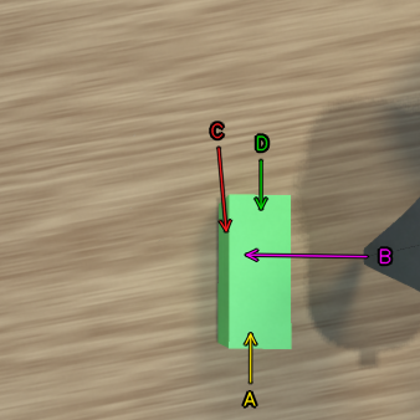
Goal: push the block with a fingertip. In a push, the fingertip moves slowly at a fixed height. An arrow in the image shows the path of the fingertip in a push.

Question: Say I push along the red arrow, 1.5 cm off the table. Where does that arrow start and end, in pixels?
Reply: From [218, 147] to [226, 230]

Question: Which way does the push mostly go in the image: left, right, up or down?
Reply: down

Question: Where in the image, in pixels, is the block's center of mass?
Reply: [252, 272]

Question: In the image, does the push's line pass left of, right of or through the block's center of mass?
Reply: Left of it

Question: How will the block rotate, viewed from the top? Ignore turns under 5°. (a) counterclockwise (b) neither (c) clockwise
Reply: a
